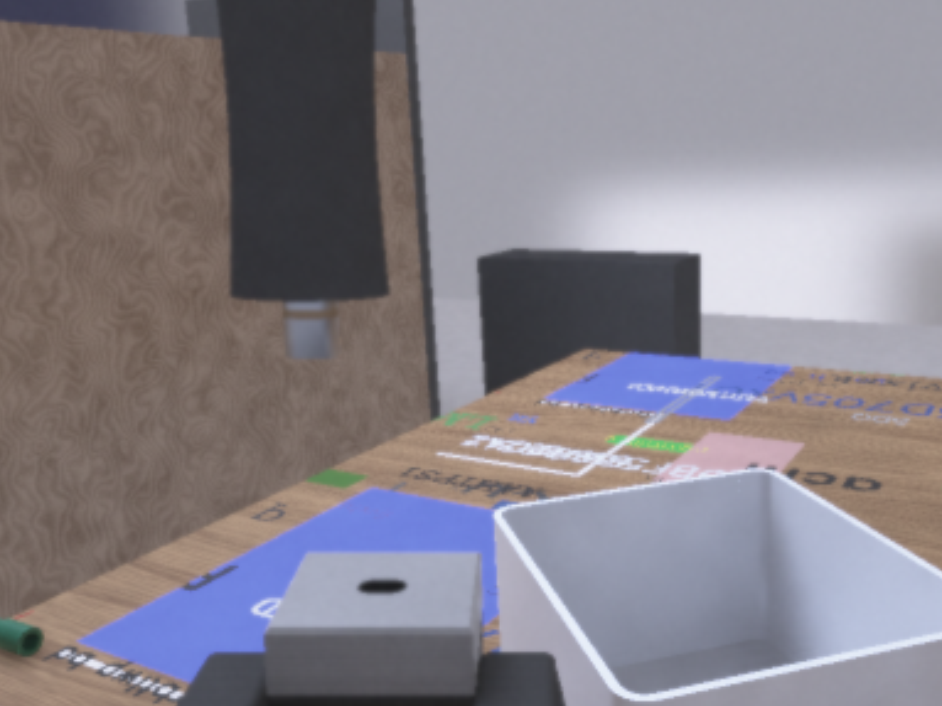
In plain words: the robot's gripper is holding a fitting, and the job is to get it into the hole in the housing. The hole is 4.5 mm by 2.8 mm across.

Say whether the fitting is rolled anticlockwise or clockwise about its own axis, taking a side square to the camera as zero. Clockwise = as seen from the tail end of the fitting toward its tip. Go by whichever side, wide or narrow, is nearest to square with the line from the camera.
clockwise
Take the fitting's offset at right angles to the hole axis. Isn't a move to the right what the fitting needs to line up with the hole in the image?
Yes
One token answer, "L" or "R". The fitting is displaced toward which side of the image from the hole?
L
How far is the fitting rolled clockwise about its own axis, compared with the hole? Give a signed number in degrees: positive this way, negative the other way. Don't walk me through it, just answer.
0
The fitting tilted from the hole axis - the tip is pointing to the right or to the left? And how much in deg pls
0 degrees
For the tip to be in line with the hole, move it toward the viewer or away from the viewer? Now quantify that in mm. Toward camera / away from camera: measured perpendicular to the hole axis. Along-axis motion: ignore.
5.7 mm away
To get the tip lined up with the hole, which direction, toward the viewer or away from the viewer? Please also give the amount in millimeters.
5.7 mm away
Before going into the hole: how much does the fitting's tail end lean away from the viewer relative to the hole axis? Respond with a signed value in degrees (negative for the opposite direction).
0
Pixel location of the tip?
(313, 355)
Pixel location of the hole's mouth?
(382, 586)
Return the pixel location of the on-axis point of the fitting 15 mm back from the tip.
(304, 160)
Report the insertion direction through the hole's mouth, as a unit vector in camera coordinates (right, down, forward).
[0.00, 0.98, 0.20]
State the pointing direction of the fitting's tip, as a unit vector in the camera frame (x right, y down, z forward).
[0.00, 0.98, 0.20]
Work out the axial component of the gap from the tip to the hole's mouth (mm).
22.7
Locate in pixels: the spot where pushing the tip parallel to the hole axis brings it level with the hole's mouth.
(325, 622)
